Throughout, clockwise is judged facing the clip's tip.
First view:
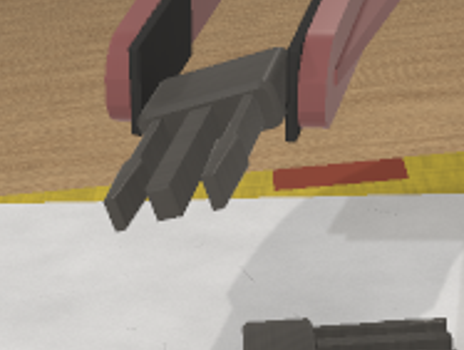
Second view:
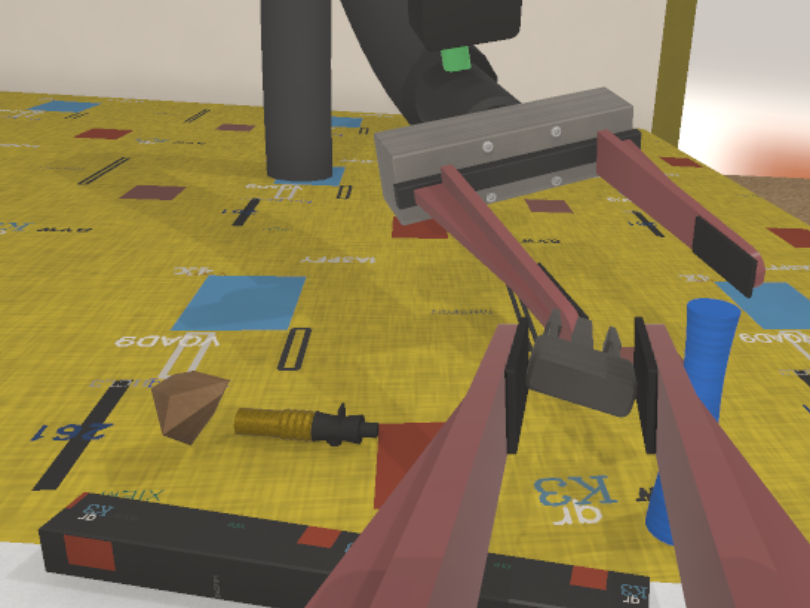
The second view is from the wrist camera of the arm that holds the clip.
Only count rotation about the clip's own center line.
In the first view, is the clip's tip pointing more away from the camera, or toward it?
Toward
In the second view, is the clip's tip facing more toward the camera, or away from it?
Away
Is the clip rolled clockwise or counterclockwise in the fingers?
Counterclockwise
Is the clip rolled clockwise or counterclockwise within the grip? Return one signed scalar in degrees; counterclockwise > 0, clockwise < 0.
+18
